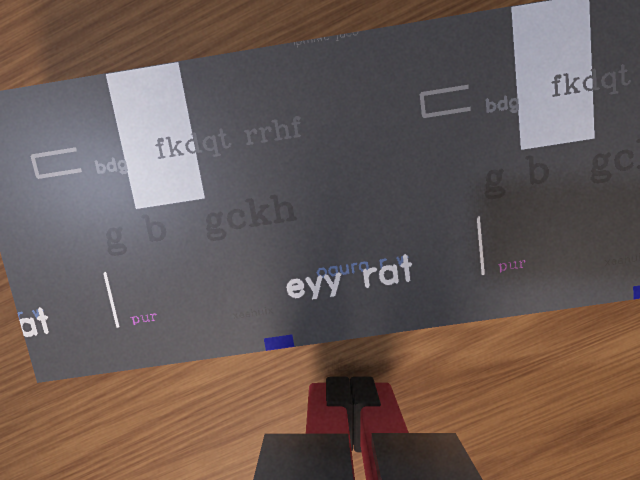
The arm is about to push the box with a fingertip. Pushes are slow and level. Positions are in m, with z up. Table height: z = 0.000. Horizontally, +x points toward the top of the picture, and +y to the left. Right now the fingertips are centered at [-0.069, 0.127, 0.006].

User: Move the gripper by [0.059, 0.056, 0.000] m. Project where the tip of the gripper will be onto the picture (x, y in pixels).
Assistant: [196, 246]

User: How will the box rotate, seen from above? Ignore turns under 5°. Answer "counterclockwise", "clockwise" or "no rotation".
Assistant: clockwise
